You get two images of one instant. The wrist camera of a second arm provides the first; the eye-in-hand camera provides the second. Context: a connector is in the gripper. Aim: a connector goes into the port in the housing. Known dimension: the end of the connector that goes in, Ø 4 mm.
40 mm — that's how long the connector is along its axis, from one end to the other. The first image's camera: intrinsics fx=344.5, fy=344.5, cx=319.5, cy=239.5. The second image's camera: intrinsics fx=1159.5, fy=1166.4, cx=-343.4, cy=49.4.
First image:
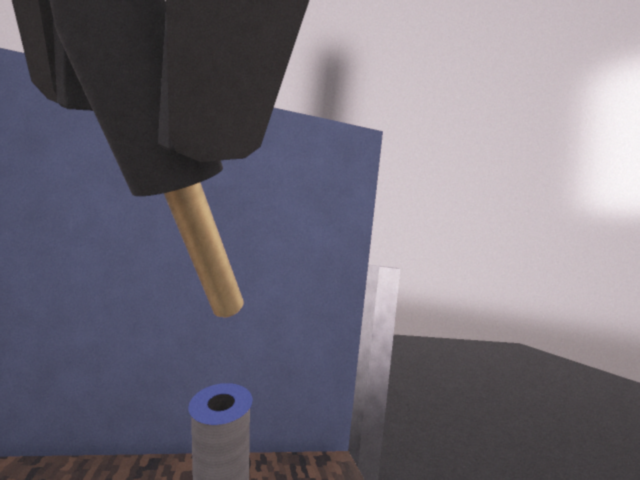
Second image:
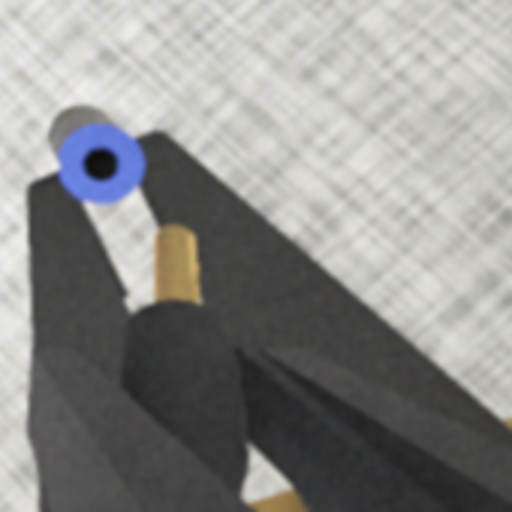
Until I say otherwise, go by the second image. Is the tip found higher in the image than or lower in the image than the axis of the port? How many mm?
Lower, 4.4 mm
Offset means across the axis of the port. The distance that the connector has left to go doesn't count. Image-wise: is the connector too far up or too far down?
Too far down
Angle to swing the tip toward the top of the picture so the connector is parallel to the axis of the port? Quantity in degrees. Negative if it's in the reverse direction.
-19
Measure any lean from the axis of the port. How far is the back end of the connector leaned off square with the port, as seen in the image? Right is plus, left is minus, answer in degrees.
-7°
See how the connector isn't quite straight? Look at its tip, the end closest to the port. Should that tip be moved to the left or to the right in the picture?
Left
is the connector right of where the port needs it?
yes
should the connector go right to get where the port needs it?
no
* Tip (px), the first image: (230, 310)
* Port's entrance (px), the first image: (221, 402)
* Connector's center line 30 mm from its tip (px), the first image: (130, 56)
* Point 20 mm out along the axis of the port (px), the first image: (220, 283)
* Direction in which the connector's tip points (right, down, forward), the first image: [0.19, 0.88, 0.44]
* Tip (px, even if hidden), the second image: (173, 238)
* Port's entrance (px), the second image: (100, 164)
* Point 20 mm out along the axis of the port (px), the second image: (122, 196)
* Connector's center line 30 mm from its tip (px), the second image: (182, 432)
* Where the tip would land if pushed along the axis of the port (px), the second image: (146, 202)
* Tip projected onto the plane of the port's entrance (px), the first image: (229, 432)
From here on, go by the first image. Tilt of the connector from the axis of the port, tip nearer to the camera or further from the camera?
Further
